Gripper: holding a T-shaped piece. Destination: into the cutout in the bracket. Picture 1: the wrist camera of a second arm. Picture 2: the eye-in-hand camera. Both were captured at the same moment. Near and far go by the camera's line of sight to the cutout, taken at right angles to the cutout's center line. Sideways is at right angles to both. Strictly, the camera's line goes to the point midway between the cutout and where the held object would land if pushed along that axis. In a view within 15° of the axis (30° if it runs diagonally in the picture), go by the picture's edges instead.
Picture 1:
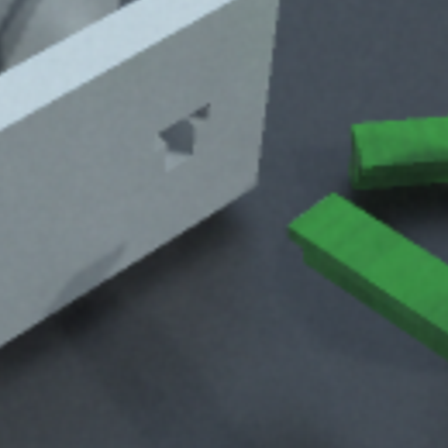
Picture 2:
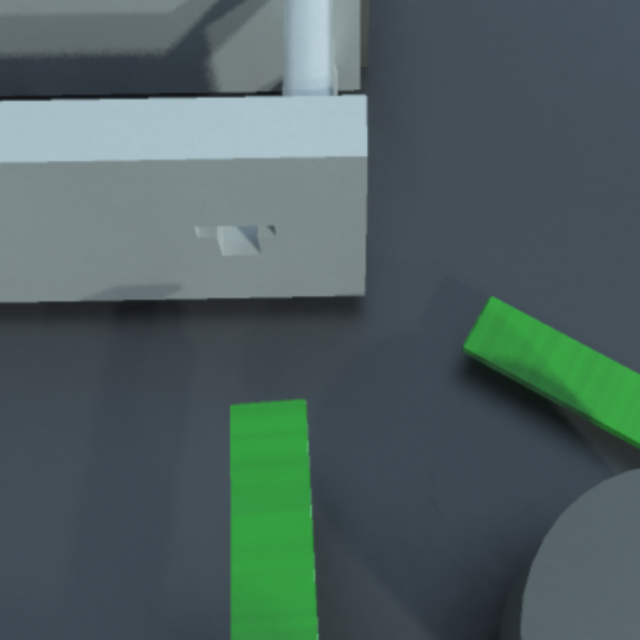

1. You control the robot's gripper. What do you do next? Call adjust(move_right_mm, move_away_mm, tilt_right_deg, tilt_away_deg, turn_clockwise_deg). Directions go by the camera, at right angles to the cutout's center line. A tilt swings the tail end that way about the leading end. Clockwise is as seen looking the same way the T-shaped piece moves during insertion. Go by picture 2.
adjust(-3.7, -0.4, -2, 11, 0)

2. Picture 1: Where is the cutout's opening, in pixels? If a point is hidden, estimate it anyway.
(180, 142)

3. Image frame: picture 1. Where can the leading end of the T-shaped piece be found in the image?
(310, 230)

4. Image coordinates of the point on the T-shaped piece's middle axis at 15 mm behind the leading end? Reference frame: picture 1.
(413, 299)

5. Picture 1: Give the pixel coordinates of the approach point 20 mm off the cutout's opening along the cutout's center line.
(296, 253)

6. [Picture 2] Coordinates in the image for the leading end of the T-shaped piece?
(270, 415)

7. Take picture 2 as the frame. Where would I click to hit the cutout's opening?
(238, 241)

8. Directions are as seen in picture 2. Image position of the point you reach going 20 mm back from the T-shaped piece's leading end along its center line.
(277, 631)

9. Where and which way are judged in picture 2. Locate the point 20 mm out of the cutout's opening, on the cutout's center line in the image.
(231, 432)

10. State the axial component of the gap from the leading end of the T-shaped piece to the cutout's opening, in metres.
0.018 m

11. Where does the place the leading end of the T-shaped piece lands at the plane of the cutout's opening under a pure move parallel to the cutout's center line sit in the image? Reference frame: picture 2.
(273, 242)

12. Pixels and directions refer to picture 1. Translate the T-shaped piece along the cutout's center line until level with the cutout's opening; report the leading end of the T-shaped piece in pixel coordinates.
(204, 131)
